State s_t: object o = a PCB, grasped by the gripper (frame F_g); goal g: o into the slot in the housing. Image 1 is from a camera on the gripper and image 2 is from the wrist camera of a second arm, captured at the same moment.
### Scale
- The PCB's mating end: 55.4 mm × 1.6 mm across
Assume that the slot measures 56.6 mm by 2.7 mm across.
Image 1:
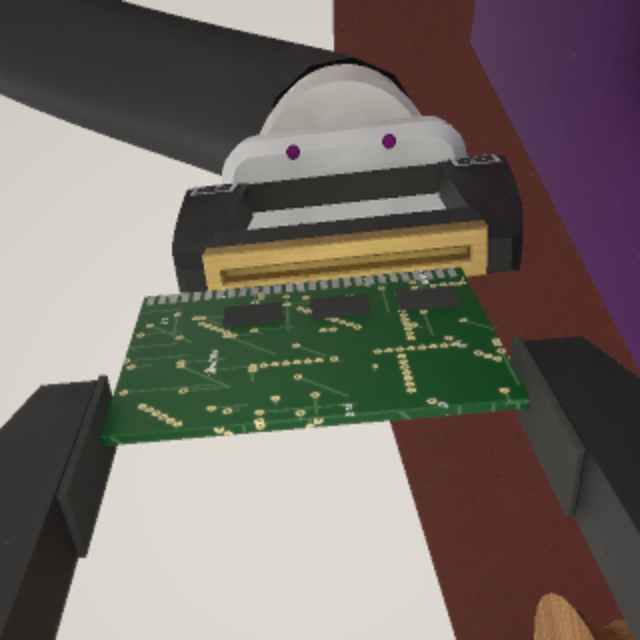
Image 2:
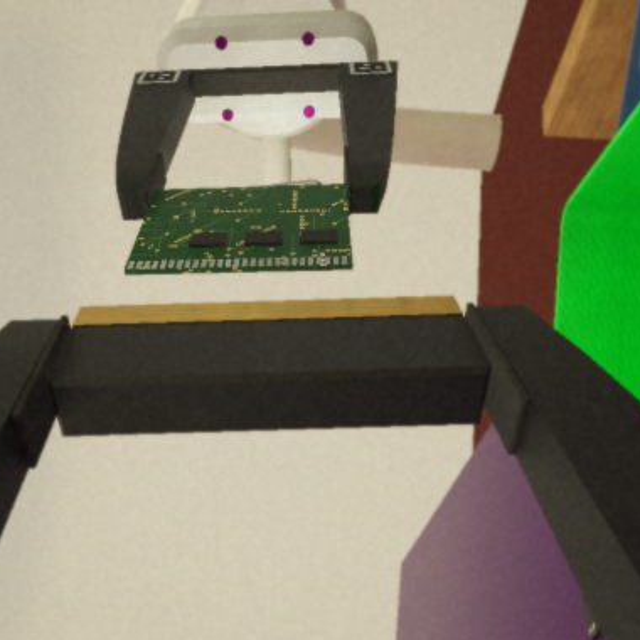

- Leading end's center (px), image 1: [302, 285]
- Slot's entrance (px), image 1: [344, 265]
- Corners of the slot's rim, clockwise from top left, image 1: [222, 271], [470, 247], [470, 259], [223, 283]
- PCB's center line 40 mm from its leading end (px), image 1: [312, 403]
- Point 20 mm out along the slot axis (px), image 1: [345, 291]
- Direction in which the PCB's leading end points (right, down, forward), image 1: [-0.03, -0.60, 0.80]
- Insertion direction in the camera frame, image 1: [0.05, -0.50, 0.86]
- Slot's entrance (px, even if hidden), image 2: [267, 327]
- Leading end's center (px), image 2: [237, 270]
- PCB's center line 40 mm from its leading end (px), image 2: [248, 196]
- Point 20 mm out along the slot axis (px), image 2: [266, 278]
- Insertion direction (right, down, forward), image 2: [0.02, 0.59, -0.81]
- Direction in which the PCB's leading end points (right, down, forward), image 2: [-0.04, 0.68, -0.73]
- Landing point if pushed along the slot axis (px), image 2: [231, 369]
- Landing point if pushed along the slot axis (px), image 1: [310, 229]

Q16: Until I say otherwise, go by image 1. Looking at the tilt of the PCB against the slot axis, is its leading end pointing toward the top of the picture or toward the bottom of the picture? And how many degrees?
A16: Up, 6°

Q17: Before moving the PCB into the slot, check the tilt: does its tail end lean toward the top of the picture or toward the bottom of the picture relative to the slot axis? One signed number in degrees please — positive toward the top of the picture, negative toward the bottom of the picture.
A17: -6

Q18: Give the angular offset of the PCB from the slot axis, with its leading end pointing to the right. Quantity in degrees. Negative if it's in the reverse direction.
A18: -4

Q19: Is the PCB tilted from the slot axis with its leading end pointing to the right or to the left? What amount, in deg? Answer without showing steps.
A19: Left, 4°

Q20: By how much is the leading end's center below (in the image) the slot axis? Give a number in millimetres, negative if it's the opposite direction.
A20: -8.0

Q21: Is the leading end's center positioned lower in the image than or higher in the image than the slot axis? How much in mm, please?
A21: Higher, 8.0 mm

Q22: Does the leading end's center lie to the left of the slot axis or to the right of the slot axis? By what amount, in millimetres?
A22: Left, 7.9 mm

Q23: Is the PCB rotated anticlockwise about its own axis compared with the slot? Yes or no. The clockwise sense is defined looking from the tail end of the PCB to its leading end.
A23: No
